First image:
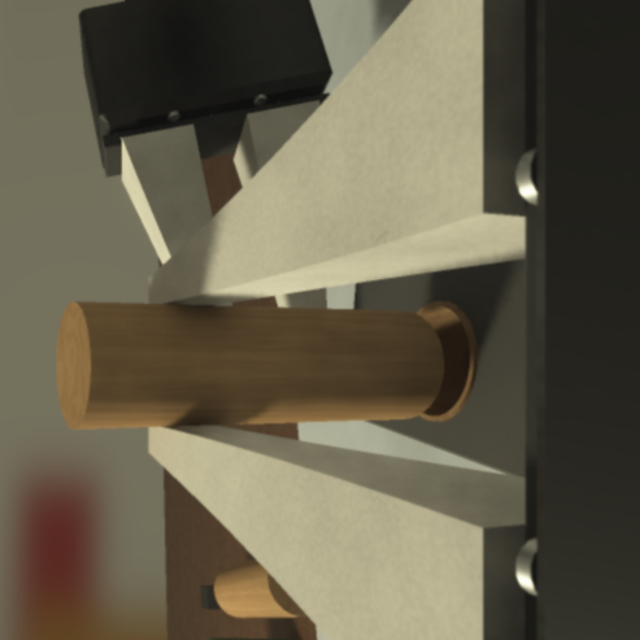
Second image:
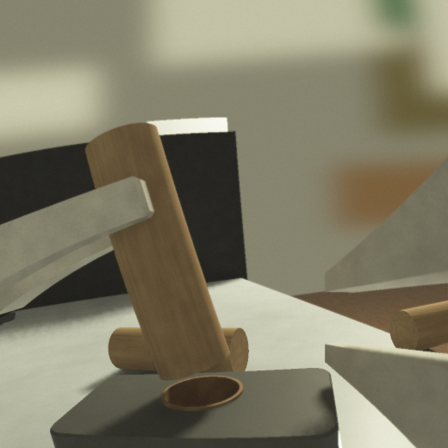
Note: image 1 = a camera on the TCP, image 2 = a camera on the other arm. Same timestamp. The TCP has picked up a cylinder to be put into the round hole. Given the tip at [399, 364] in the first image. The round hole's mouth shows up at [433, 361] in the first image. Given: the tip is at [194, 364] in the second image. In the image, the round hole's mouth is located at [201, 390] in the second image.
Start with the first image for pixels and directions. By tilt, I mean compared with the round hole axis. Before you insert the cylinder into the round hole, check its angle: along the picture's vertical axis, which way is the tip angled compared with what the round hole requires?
Up
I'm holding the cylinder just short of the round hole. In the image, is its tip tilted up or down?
Up
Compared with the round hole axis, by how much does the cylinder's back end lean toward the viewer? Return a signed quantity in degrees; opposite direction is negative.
13
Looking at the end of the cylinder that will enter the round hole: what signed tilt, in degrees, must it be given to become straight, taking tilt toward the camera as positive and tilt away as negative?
13°
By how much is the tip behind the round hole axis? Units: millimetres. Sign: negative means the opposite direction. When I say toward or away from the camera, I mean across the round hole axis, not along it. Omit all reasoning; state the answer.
-1.6
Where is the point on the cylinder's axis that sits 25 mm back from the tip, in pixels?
[322, 365]
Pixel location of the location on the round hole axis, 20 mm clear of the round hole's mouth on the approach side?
[363, 358]
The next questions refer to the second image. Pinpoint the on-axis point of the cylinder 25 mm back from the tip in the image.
[172, 304]
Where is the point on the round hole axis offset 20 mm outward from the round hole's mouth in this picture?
[194, 342]
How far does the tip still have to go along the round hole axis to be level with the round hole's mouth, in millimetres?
10.6 mm
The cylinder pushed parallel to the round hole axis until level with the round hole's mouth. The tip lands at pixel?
[198, 389]
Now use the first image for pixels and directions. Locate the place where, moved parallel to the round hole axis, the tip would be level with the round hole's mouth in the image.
[436, 366]
